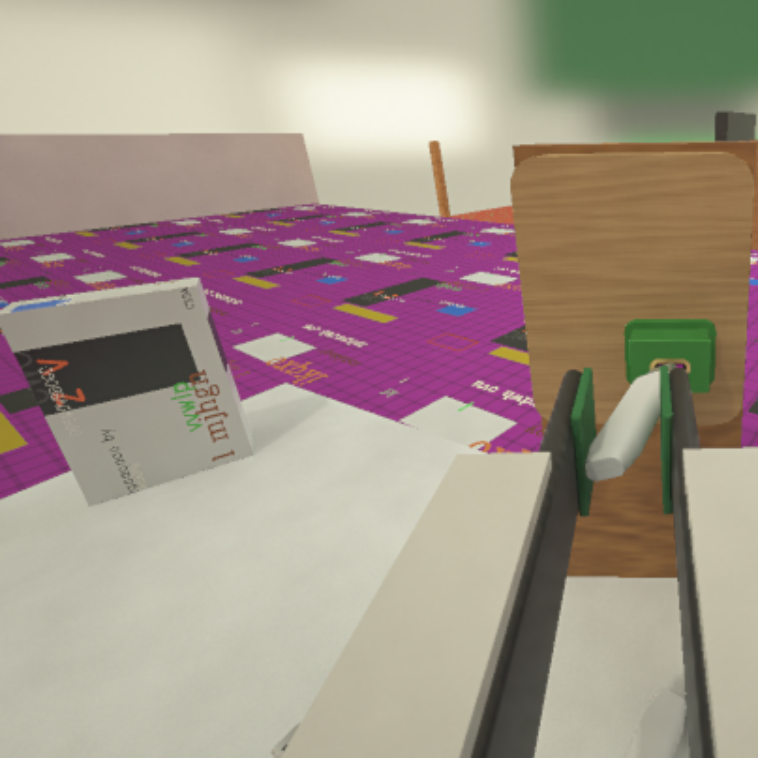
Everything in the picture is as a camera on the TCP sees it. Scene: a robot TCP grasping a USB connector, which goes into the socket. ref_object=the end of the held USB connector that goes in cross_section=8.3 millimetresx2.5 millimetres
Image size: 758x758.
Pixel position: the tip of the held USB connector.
[662, 369]

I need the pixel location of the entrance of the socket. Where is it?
[670, 367]

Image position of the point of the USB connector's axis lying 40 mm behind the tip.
[605, 466]

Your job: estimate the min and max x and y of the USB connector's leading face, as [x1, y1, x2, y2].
[649, 362, 676, 376]

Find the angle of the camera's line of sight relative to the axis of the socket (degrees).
27°

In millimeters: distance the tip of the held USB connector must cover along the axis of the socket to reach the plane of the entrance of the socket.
1.1 mm

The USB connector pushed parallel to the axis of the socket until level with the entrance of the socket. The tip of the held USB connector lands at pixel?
[662, 367]

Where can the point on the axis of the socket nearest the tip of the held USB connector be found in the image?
[670, 369]

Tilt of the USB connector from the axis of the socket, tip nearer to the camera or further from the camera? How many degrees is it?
Nearer, 2°

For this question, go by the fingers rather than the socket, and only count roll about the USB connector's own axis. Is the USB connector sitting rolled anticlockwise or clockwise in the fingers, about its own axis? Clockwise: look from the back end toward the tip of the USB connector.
Anticlockwise

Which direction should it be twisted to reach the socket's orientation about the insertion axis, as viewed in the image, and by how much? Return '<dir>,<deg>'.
clockwise,26

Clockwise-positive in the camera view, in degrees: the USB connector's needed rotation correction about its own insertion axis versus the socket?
26°

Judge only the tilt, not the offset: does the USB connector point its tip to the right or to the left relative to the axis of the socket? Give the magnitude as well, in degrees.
Right, 16°

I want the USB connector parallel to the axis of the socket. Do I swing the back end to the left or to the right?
Right

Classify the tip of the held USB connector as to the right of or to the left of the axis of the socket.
Left

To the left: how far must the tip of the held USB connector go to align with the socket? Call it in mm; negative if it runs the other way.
-2.0
